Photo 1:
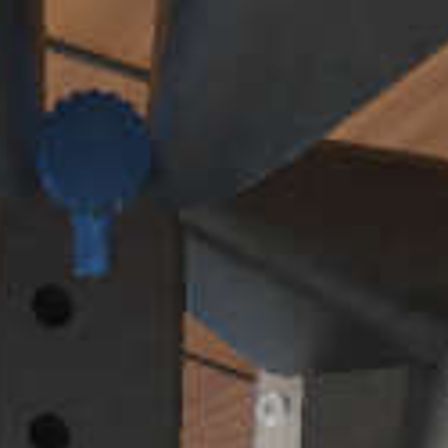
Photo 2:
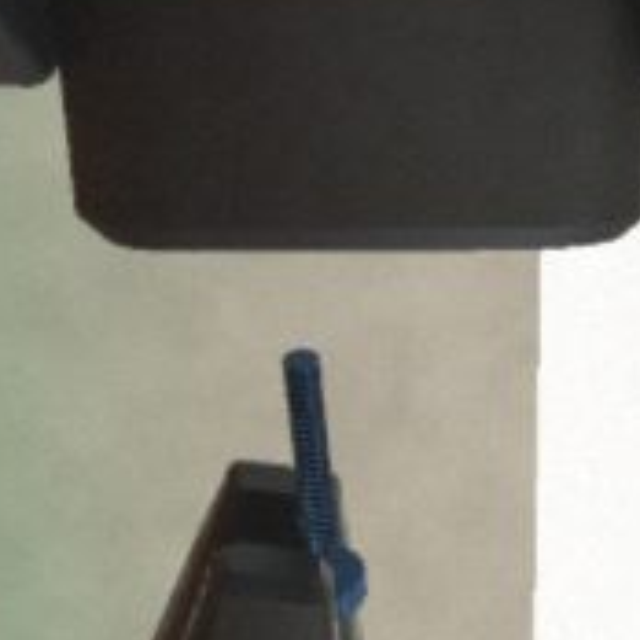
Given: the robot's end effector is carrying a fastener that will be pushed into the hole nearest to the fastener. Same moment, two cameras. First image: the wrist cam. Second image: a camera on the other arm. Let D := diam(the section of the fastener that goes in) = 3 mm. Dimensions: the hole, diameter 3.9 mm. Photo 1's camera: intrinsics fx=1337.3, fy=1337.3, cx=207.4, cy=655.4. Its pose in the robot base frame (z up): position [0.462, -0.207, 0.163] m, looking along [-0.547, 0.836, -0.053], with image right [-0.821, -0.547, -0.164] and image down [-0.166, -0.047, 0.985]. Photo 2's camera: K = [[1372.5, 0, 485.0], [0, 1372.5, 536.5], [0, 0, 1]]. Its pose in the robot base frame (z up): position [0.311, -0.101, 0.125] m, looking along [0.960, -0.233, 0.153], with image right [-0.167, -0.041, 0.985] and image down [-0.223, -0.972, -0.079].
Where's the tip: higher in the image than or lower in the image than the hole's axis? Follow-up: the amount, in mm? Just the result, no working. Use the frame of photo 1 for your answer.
Higher, 1 mm
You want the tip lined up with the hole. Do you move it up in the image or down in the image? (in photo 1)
Down
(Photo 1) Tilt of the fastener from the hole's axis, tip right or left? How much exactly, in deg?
Right, 18°
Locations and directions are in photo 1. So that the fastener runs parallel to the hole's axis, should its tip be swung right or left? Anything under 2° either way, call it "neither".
Left
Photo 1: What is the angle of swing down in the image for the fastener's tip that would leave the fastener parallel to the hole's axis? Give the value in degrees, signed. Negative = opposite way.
0
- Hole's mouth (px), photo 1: (53, 306)
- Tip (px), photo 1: (91, 259)
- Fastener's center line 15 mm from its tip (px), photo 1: (93, 197)
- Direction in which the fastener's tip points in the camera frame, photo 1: [-0.10, -0.01, 1.00]
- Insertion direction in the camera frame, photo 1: [-0.41, -0.01, 0.91]
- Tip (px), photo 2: (300, 358)
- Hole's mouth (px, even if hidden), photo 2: (311, 221)
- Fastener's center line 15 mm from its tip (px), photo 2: (317, 510)
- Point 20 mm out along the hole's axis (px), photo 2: (324, 480)
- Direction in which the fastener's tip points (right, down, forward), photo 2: [0.00, -0.75, -0.66]
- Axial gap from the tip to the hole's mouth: 10 mm
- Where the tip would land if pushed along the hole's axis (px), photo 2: (293, 221)
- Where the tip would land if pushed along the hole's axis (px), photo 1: (53, 290)
